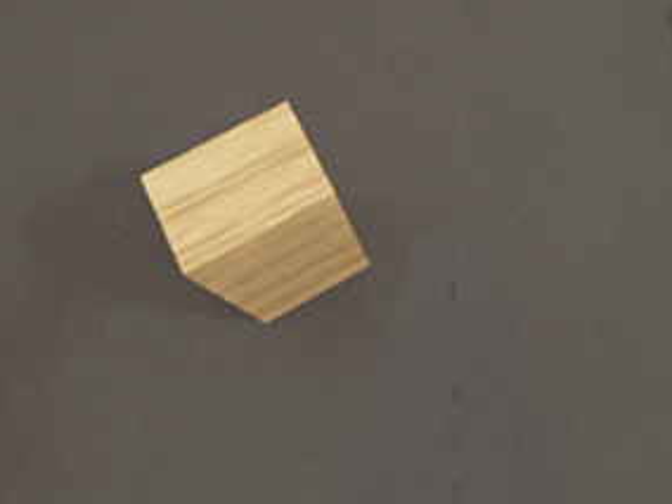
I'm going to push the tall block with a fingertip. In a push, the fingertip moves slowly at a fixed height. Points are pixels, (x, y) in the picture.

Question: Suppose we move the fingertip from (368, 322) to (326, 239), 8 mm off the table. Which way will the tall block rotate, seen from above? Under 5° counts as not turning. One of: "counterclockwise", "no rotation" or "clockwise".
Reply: counterclockwise
